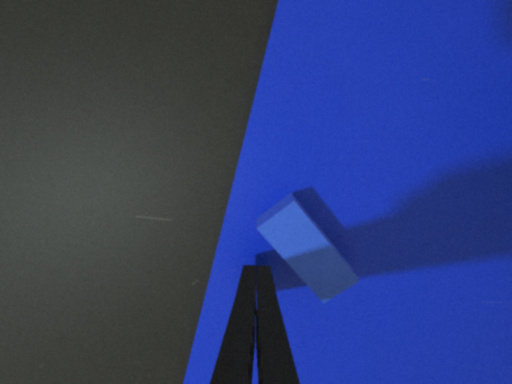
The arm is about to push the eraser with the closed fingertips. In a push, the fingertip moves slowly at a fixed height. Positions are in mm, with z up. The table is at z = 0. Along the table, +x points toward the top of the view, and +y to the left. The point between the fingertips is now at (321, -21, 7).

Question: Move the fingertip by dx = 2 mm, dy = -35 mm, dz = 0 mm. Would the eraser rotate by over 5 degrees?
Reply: Yes.

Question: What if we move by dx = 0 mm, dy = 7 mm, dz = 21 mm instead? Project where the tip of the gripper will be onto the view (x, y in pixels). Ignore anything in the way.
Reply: (240, 316)

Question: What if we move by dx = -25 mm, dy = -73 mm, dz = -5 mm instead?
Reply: (389, 316)
